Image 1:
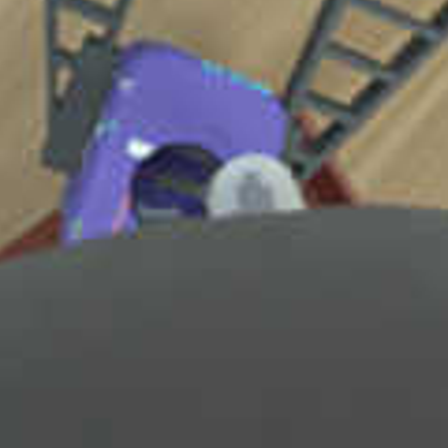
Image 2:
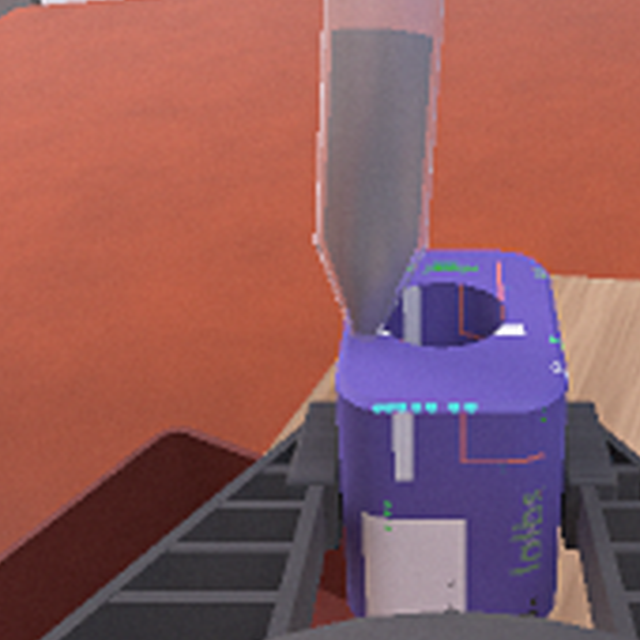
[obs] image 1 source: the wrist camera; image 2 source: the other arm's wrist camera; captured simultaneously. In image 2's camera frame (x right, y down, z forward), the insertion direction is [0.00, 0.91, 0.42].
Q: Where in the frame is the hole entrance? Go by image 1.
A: (180, 194)
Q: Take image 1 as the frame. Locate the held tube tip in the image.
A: (249, 178)
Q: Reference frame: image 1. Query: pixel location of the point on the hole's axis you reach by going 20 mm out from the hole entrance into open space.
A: (196, 220)
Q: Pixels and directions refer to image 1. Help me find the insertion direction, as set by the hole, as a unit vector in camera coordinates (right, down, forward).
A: [-0.16, -0.26, 0.95]
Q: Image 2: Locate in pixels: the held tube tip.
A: (365, 336)
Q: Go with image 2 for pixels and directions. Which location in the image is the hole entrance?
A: (442, 313)
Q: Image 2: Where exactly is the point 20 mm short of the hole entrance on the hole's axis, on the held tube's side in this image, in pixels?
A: (441, 165)
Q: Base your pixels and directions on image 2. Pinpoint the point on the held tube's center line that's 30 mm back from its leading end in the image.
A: (379, 89)
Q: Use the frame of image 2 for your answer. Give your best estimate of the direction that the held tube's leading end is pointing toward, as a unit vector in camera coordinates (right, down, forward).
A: [-0.08, 0.95, 0.31]
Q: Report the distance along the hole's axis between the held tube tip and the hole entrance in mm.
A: 0.3 mm
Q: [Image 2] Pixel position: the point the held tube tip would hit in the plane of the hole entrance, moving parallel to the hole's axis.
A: (366, 338)
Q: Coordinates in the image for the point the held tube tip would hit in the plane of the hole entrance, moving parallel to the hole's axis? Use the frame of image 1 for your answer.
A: (249, 177)
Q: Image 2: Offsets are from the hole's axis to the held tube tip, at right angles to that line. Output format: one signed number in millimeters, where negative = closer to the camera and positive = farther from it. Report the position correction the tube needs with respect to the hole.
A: 5.7
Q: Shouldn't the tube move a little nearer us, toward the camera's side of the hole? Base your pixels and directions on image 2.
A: No
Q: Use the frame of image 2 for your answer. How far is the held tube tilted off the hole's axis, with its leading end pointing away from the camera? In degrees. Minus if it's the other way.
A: -7
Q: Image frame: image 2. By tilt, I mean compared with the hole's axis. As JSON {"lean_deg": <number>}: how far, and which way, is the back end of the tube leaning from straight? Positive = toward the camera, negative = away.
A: {"lean_deg": -7}
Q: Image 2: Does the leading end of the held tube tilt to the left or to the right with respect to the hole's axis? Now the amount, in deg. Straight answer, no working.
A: left, 5°
